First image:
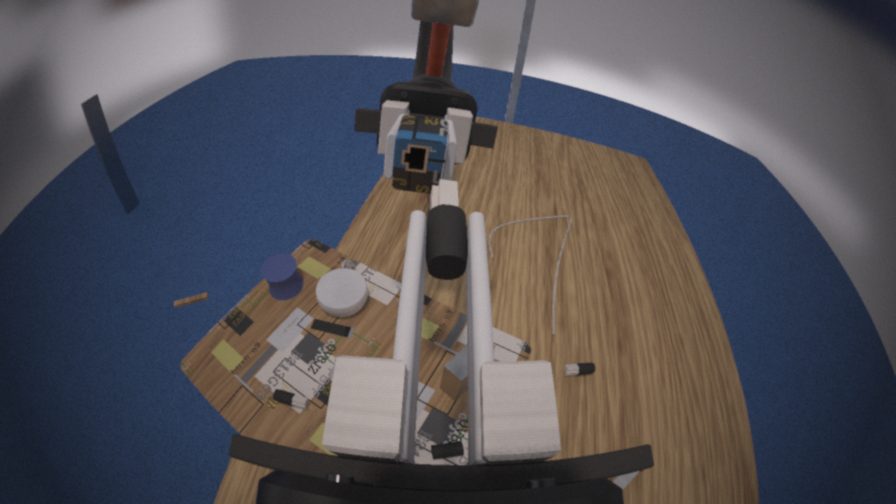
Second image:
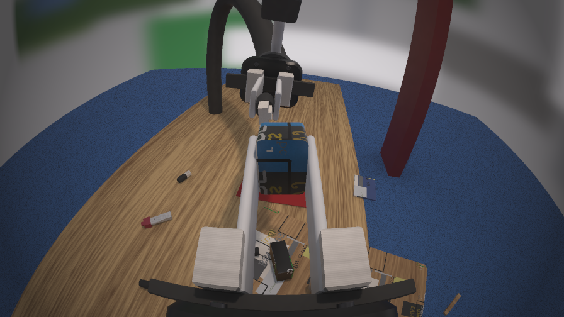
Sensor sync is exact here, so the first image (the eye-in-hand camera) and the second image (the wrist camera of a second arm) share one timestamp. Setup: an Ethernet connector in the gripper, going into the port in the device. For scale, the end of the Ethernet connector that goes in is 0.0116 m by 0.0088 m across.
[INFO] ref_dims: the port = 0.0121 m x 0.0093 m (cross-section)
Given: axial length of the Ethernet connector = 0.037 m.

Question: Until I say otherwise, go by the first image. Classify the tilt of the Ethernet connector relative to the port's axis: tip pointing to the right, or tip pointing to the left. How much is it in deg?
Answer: Left, 2 deg
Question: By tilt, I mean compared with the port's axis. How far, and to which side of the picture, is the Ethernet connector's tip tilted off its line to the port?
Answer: 2° to the left
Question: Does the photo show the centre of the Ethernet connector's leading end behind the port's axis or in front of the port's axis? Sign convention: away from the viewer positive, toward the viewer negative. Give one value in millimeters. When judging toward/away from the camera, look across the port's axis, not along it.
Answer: -4
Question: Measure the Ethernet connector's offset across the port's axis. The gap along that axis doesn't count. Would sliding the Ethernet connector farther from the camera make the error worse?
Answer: No
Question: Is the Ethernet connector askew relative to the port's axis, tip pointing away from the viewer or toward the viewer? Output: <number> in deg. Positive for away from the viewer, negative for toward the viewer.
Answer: 1
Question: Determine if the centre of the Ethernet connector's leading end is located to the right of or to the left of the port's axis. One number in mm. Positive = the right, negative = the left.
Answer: 13
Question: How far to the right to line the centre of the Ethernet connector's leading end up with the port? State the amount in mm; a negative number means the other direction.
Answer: -13
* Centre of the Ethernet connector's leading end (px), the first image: (445, 191)
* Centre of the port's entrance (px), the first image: (417, 158)
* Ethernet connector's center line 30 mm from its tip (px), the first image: (446, 250)
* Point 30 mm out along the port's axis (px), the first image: (410, 202)
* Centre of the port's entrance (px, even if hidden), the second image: (283, 139)
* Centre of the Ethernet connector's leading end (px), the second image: (263, 116)
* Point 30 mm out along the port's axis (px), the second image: (283, 119)
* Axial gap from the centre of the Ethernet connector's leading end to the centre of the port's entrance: 26 mm
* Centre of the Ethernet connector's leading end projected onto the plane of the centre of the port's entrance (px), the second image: (259, 133)
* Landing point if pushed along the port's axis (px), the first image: (447, 155)
